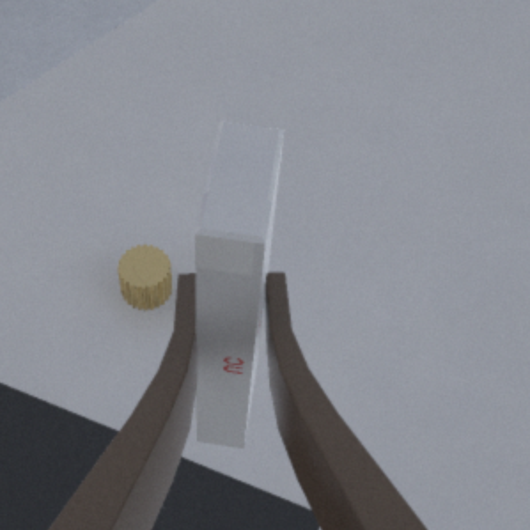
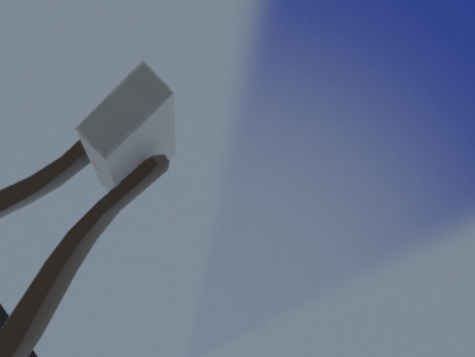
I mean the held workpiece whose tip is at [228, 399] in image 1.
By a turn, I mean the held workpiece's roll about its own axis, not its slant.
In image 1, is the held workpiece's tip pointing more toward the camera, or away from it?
Away
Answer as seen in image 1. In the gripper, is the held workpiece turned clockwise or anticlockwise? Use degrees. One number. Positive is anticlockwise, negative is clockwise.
-9.4
